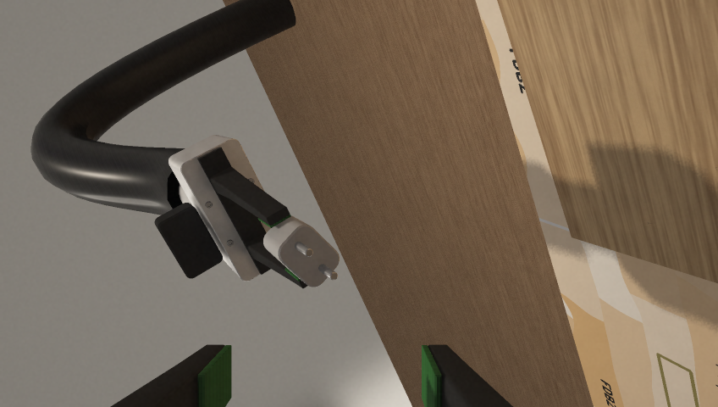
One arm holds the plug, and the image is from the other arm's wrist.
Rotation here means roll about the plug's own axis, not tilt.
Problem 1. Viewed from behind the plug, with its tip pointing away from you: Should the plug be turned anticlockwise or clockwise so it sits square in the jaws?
Anticlockwise
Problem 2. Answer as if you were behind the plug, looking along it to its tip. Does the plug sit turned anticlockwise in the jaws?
No
